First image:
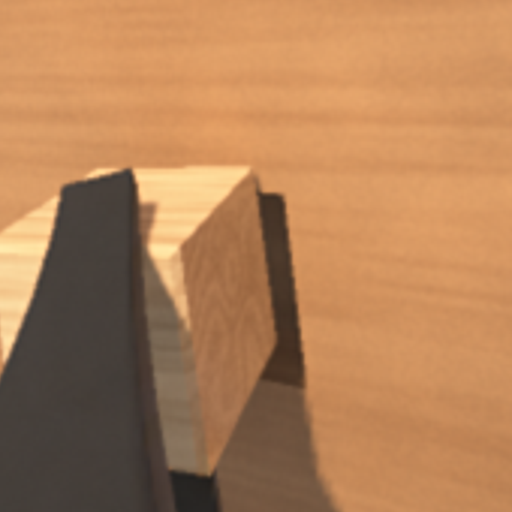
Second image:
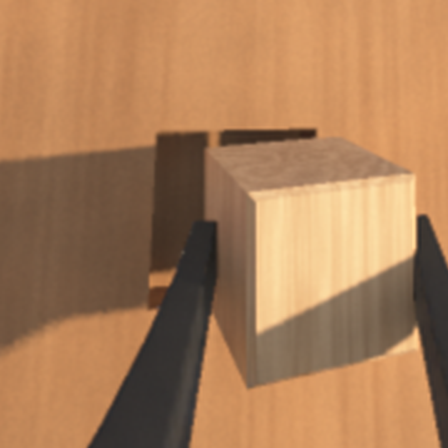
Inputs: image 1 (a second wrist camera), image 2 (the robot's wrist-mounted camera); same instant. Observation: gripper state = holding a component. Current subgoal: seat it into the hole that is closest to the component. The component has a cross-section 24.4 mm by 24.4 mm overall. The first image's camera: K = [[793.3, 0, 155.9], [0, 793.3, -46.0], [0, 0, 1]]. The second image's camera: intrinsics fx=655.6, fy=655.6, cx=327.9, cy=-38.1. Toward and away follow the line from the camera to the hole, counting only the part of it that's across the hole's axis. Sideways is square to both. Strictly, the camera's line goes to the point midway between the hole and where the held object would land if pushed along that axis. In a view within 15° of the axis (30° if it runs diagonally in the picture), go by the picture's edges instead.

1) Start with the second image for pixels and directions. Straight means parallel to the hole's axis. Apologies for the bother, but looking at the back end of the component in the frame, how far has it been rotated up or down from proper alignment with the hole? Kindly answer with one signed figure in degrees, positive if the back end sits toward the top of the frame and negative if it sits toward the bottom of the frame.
-6°
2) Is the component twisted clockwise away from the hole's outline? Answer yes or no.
No
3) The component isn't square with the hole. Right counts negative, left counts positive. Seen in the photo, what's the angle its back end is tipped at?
-6°
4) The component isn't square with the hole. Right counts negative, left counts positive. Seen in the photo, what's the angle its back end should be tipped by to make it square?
6°
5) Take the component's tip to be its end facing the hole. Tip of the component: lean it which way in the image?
Right
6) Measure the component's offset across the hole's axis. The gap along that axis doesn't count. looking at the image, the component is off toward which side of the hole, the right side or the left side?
the right side
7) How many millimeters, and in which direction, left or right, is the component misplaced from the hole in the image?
6.0 mm, right
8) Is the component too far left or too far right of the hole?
right
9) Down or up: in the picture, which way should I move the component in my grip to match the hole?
down
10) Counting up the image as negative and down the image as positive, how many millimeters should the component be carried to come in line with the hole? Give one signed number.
+0.7 mm
